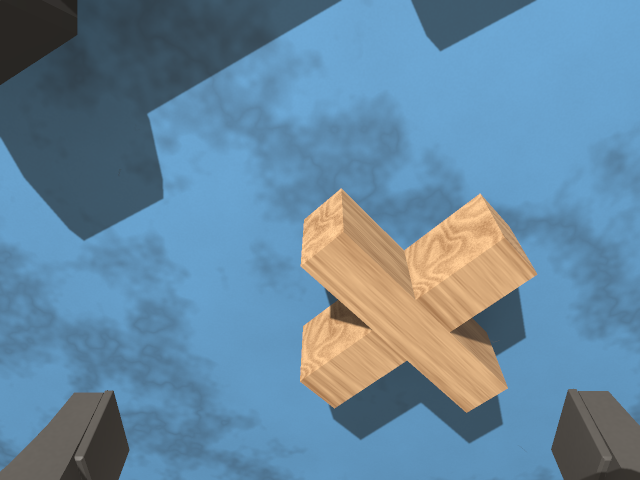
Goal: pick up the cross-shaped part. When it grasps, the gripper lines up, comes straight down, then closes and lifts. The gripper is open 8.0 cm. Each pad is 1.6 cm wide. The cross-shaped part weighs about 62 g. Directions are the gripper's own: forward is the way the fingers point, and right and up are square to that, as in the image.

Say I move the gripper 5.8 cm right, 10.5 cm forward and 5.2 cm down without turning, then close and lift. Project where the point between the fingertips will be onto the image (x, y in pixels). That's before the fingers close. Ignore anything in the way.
[483, 304]

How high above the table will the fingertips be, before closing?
1.1 cm

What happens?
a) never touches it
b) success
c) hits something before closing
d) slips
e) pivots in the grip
c

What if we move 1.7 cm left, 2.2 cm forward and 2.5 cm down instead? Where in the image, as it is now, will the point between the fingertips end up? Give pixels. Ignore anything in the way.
[267, 424]

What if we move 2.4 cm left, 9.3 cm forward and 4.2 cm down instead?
[269, 304]

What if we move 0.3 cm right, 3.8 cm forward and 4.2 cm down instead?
[348, 420]
